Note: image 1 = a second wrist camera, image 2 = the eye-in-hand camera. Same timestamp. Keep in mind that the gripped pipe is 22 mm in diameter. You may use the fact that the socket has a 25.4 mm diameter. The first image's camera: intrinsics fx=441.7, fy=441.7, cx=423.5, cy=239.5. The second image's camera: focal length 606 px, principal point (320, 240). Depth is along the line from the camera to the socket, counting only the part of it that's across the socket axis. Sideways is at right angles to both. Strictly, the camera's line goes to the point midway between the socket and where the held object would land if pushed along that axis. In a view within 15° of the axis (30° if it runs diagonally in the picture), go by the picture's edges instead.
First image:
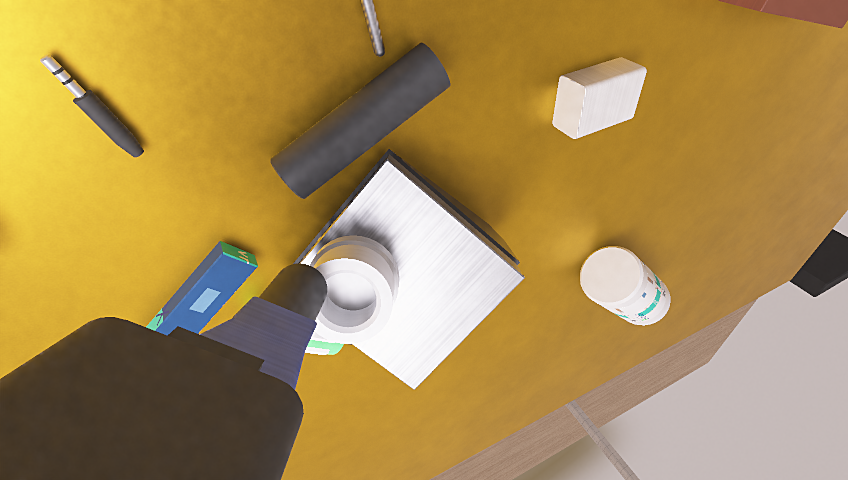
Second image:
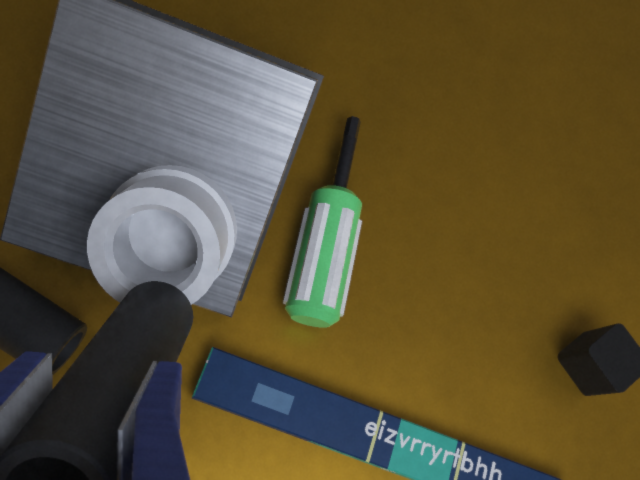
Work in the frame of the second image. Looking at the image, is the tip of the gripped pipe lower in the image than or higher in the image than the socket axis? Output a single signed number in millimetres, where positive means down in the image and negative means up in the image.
19.7
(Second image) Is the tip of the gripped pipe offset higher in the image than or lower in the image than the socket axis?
lower
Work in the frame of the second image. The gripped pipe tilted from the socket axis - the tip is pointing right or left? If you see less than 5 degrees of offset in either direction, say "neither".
neither
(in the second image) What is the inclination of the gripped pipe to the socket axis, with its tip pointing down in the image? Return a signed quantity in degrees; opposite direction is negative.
0
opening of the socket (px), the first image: (346, 302)
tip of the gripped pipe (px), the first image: (300, 288)
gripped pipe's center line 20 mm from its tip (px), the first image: (287, 308)
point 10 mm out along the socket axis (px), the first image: (342, 312)
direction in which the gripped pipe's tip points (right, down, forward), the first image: [-0.02, -0.28, 0.96]
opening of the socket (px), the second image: (153, 252)
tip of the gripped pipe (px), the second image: (157, 315)
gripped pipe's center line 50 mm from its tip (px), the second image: (105, 402)
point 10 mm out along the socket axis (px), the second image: (145, 262)
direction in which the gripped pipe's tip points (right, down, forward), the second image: [-0.02, -0.28, 0.96]
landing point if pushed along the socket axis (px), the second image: (157, 313)
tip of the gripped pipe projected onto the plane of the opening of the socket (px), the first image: (301, 287)
